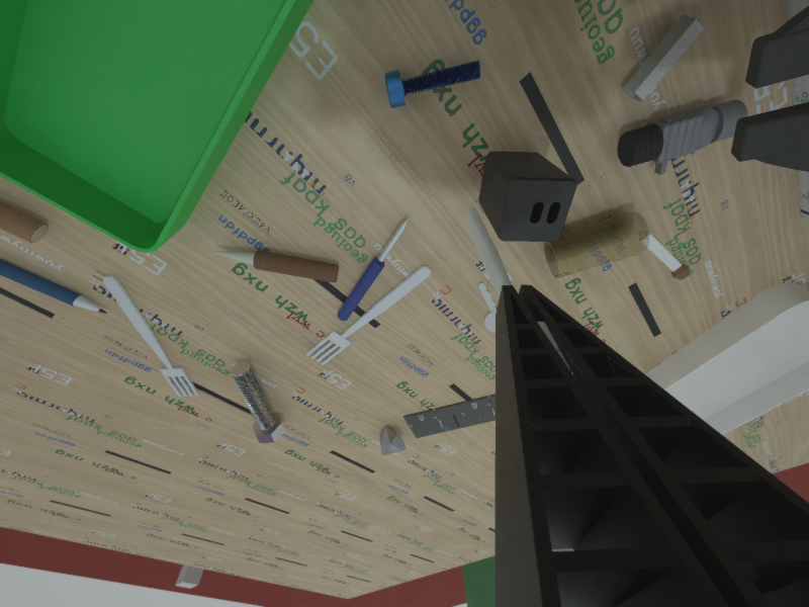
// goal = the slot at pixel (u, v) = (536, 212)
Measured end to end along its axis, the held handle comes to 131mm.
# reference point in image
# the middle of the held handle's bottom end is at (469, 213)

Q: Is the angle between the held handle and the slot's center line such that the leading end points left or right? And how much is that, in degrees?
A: 0°
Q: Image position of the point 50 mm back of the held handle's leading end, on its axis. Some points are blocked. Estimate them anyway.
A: (493, 266)
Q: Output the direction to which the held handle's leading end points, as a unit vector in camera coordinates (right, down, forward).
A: [-0.04, -0.63, 0.78]
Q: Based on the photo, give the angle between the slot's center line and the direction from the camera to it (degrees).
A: 31°
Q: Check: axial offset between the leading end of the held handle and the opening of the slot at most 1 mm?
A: Yes
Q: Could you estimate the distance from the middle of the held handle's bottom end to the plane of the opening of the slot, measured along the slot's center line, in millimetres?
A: 0.2 mm
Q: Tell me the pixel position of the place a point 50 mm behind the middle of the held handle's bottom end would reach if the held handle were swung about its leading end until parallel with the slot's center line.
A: (493, 266)
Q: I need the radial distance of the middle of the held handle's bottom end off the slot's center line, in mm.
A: 33.6 mm
